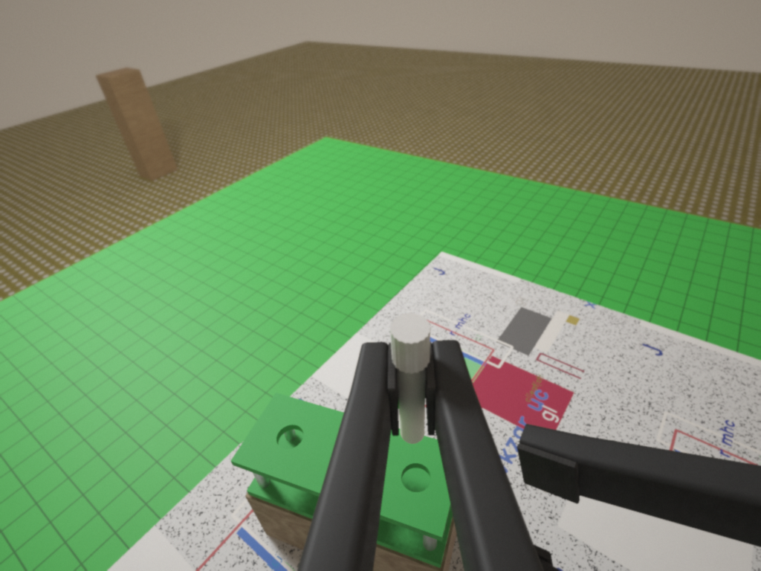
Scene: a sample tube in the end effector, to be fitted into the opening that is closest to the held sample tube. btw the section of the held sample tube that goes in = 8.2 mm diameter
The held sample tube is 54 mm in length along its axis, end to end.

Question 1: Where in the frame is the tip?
(412, 433)

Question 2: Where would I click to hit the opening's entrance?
(416, 477)

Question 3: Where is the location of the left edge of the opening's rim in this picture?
(401, 477)

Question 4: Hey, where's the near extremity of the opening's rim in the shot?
(416, 492)

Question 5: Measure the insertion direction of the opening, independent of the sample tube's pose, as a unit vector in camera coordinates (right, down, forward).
[0.07, 0.78, 0.63]

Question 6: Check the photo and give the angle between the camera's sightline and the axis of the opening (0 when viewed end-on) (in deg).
27.2°

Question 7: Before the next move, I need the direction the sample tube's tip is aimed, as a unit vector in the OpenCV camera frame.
[0.06, 0.73, 0.68]

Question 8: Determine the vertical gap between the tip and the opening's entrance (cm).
2.24 cm

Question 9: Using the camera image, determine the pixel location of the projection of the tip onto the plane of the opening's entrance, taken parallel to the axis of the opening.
(413, 467)

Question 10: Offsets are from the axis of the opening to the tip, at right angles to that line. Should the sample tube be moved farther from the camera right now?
No

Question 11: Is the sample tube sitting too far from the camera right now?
Yes

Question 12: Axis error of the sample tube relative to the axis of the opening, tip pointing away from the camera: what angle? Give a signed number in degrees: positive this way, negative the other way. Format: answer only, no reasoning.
4.3
